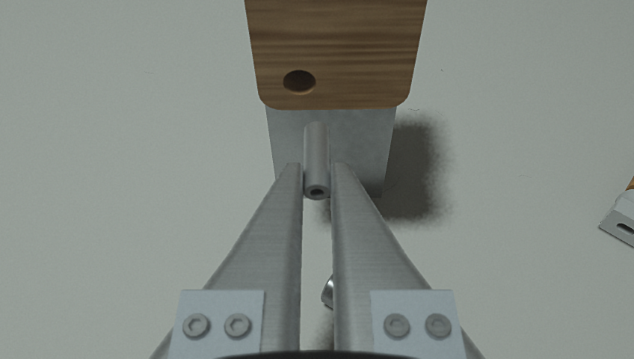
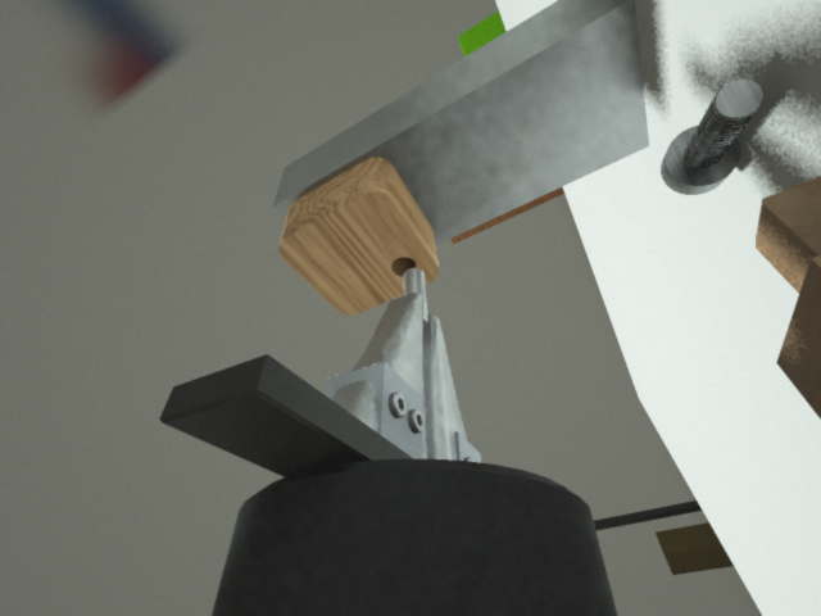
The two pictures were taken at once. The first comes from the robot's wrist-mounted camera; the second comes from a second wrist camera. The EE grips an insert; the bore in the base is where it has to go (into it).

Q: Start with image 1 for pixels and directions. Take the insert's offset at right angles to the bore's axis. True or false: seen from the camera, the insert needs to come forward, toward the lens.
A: True
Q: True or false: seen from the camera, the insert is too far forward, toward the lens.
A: False
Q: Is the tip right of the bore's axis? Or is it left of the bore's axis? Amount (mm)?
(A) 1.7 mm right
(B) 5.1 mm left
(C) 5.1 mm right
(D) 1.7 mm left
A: C
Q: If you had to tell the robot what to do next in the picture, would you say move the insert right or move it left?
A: I'd say move it left.
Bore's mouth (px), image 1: [299, 82]
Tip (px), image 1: [316, 130]
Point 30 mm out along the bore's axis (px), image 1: [297, 163]
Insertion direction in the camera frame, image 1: [0.00, -0.81, 0.59]
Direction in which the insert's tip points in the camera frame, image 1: [0.00, -0.80, 0.61]
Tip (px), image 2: [413, 276]
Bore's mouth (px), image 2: [403, 267]
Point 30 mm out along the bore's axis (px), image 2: [407, 326]
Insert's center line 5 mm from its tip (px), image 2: [414, 286]
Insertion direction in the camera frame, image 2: [-0.06, -0.74, 0.67]
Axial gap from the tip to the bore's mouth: 13.3 mm
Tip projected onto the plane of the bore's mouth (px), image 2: [411, 251]
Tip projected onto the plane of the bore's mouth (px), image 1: [316, 97]
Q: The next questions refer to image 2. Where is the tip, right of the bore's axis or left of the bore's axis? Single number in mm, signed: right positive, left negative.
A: 3.3
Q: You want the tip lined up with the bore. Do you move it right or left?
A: Left
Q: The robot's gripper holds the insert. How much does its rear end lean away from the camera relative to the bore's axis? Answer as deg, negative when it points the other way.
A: 1
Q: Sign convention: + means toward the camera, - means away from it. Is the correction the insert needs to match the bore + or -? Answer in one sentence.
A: The correction is -.
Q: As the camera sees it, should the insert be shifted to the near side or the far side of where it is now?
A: the far side
